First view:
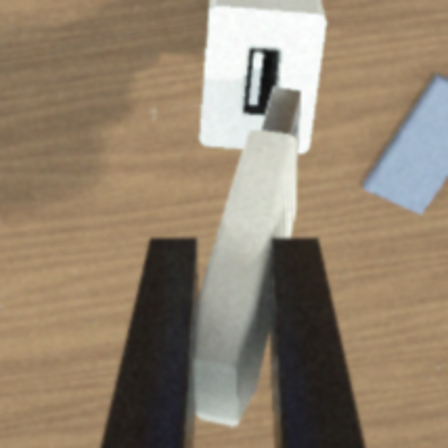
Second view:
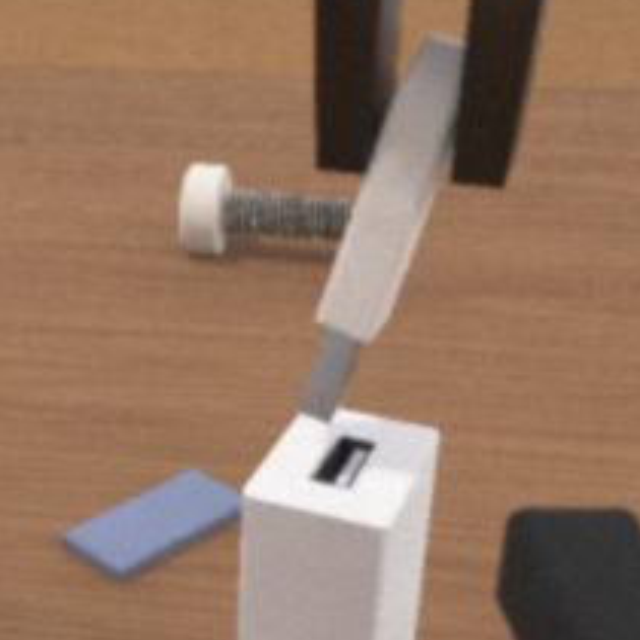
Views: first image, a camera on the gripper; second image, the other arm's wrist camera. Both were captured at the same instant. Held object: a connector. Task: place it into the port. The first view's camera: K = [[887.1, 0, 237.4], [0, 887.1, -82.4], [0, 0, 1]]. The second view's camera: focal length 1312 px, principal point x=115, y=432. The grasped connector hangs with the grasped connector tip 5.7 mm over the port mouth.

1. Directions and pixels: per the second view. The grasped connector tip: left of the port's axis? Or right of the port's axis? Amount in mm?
Left, 4 mm
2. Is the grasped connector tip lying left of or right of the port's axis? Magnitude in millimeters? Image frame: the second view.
Left, 4 mm
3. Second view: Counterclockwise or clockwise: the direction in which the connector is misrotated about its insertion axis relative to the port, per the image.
counterclockwise
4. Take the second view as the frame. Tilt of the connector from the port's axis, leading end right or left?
Left
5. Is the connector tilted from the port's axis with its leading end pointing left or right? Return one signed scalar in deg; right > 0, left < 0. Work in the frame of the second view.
-15
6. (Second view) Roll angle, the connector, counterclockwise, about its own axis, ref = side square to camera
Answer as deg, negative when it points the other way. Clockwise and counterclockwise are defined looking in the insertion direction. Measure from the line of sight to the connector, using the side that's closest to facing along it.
-5
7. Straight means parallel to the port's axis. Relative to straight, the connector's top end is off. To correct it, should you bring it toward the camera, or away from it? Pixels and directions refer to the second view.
toward
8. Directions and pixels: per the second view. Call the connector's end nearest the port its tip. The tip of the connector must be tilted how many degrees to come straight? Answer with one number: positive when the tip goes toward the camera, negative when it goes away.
-9°
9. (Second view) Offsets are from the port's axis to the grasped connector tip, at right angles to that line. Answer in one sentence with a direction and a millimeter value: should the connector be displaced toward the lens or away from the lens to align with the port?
It should be displaced 3 mm toward the lens.
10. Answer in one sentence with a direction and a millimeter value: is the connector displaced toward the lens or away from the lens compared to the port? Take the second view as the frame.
It is displaced 3 mm away from the lens.
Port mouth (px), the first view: x=261, y=82
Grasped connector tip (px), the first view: x=287, y=115
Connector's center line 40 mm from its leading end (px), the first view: x=229, y=339
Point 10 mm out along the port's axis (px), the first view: x=262, y=114
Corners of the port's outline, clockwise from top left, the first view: x=249, y=47, x=280, y=49, x=272, y=116, x=242, y=113
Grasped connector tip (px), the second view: x=321, y=406
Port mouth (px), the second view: x=344, y=461
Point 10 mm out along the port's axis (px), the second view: x=350, y=391
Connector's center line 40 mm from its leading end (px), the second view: x=432, y=100
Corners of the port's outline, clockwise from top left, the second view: x=340, y=434, x=377, y=442, x=349, y=488, x=310, y=480
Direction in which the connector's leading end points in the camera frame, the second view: [-0.27, 0.89, 0.38]
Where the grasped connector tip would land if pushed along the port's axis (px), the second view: x=318, y=445
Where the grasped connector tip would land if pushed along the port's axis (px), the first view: x=285, y=96
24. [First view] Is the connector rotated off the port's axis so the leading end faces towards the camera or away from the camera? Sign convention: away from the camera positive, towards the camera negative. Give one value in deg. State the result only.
-11
